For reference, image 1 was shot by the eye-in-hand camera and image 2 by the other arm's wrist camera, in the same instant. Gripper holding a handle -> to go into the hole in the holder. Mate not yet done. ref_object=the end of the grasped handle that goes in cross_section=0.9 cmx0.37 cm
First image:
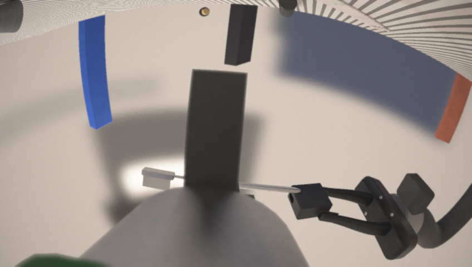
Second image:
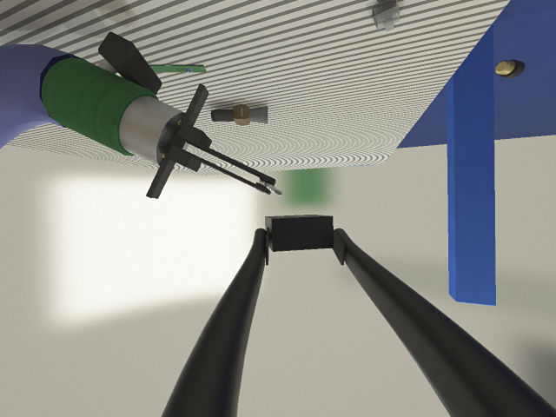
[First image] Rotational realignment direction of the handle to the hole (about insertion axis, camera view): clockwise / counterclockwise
clockwise
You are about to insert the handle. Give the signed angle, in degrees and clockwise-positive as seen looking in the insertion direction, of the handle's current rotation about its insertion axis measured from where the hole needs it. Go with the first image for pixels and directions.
-28°
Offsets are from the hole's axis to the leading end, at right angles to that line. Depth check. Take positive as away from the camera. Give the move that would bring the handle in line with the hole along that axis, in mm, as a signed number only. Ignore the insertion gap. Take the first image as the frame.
+26.8
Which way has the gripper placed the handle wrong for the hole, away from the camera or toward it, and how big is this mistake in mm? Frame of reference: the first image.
Toward the camera, 26.8 mm.
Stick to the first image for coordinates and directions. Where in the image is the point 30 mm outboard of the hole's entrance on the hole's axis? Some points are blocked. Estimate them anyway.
[263, 200]
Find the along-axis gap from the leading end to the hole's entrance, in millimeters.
3.4
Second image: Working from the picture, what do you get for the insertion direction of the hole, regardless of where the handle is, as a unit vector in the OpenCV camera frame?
[0.13, -0.02, -0.99]
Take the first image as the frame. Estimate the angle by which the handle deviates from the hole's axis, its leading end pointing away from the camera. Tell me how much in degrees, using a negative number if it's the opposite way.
7
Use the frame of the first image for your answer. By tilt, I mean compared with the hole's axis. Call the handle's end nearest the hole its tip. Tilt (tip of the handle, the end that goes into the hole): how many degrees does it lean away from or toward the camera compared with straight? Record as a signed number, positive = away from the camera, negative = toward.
7°
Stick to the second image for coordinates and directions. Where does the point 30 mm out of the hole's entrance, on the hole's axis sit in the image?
[289, 225]
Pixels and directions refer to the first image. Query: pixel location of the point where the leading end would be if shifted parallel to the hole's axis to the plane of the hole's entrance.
[302, 190]
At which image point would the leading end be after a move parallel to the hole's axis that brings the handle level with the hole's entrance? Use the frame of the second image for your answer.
[279, 192]
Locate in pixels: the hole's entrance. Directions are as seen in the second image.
[298, 228]
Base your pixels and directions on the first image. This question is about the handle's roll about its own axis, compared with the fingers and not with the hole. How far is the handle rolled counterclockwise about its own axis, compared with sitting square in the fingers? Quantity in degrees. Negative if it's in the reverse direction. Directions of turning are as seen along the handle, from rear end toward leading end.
0
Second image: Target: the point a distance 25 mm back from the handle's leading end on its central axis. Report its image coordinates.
[273, 189]
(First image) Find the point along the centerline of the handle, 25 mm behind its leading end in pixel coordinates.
[274, 188]
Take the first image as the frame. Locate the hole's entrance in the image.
[291, 198]
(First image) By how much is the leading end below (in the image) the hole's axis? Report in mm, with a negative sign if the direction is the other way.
-6.8
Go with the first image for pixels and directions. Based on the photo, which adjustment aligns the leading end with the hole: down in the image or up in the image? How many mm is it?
6.8 mm down
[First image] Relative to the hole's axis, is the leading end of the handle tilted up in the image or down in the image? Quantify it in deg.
7 deg down
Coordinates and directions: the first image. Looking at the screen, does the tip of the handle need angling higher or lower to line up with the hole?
Higher
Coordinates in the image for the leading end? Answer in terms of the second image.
[278, 192]
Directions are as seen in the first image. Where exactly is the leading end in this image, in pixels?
[299, 190]
